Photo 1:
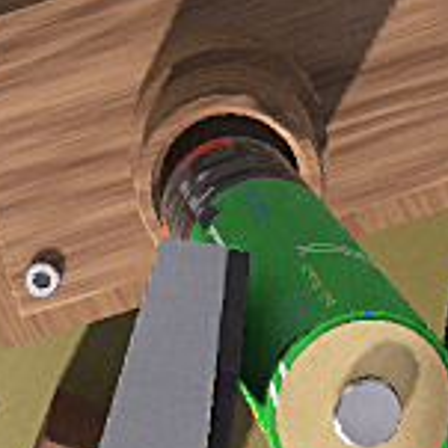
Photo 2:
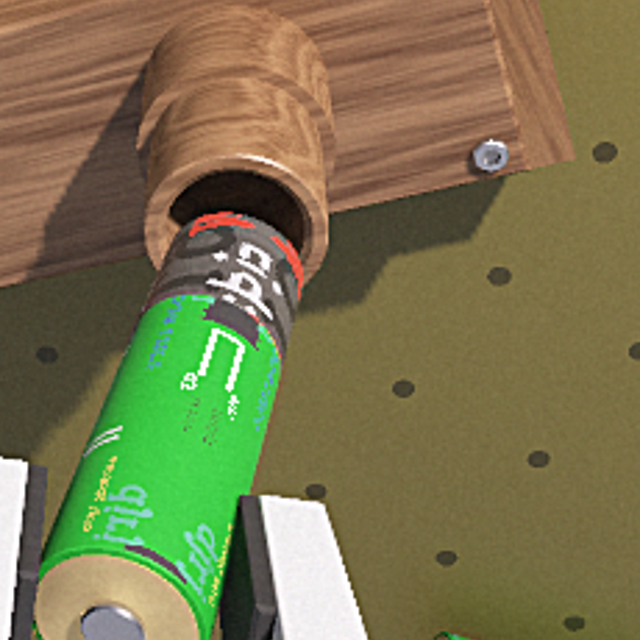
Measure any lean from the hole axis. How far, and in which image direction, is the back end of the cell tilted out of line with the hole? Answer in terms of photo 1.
10.0° to the right
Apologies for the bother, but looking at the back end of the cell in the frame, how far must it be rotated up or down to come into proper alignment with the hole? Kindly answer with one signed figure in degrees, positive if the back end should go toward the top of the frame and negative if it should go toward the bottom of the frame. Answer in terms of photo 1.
+1.6°
